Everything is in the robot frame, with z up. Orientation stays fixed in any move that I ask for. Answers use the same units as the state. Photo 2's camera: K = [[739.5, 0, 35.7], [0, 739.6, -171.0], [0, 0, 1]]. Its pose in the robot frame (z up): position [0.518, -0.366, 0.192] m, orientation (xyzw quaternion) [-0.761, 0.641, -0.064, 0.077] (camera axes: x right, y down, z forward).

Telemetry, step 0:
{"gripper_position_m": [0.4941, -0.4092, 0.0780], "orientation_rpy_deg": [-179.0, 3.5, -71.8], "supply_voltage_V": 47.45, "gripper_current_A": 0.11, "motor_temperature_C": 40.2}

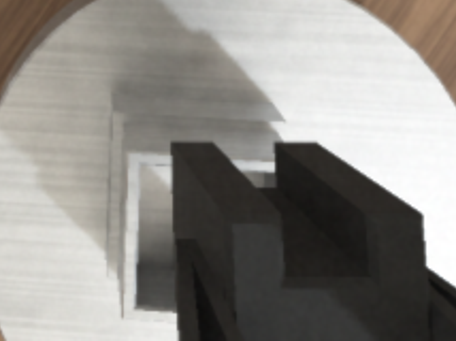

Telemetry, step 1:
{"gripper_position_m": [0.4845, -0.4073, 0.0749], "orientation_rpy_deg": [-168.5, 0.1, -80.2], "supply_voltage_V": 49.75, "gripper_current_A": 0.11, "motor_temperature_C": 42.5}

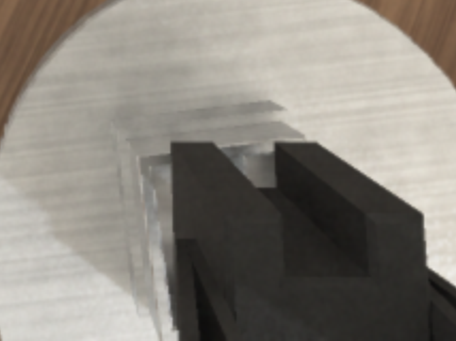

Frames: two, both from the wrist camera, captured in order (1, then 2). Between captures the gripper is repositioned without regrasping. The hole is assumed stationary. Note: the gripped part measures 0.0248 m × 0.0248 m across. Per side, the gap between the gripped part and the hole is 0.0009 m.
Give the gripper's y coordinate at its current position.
-0.4073
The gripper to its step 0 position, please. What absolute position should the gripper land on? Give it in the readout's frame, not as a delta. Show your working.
Now at [0.4845, -0.4073, 0.0749]
Move by [0.0096, -0.0019, 0.0031]
x: 0.4845 + 0.0096 = 0.4941
y: -0.4073 - 0.0019 = -0.4092
z: 0.0749 + 0.0031 = 0.0780
Final answer: [0.4941, -0.4092, 0.0780]
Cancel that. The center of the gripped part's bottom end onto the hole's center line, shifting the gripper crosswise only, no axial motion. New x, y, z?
[0.4781, -0.4094, 0.0749]
